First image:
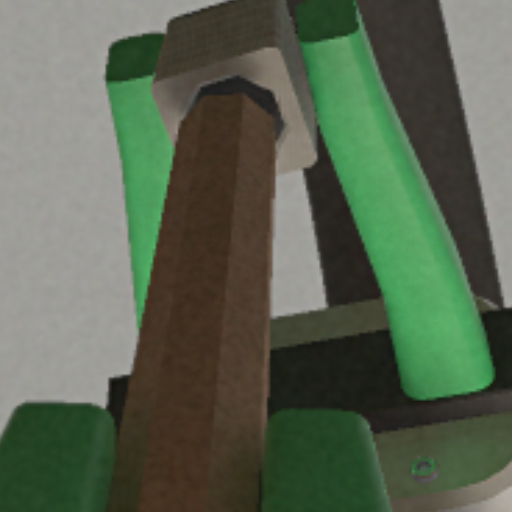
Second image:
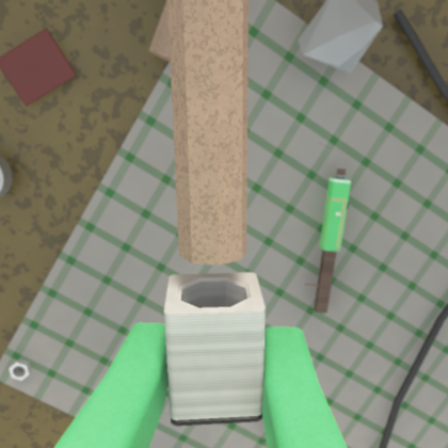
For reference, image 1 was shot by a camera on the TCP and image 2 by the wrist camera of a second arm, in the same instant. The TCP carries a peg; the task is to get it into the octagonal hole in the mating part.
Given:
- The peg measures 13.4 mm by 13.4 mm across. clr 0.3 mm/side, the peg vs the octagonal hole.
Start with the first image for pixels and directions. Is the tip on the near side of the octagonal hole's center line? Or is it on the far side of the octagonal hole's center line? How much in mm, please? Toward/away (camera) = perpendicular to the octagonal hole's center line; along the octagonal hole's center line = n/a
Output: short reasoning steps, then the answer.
The first image: tip at (228, 138), octagonal hole at (234, 124)
The second image: tip at (213, 252), octagonal hole at (214, 291)
Let g be the gap along the axis, d the offset away from the first image's camera, and s the offset to the right in the first image
s ≈ -0.7 mm
In the first image it looks 2.0 mm out along the axis: 0.42 g + 0.91 d = 2.0
In the second image it looks 8.2 mm out along the axis: 0.91 g - 0.38 d - 0.17 s = 8.2
Solving: g = 8.2 mm, d = -1.6 mm
Final answer: 1.6 mm to the near side
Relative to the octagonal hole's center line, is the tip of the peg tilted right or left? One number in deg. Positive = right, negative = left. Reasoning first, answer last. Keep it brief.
Tip at (228, 138)
50 mm back along its center line: (205, 337)
If it were straight, that would be at (205, 337)
The difference has a component of 0.0 px right
At about 9.21 px/mm, that's 0.0 / 9.21 = 0.0 mm
Its back end leans asin(0.0 / 50) = 0° that way
Final answer: 0
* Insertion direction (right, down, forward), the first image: [0.03, -0.48, 0.88]
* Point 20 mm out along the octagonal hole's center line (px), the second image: (212, 201)
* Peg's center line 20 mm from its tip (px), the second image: (211, 158)
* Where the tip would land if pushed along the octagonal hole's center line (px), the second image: (213, 288)
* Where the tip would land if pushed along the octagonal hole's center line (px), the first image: (230, 114)
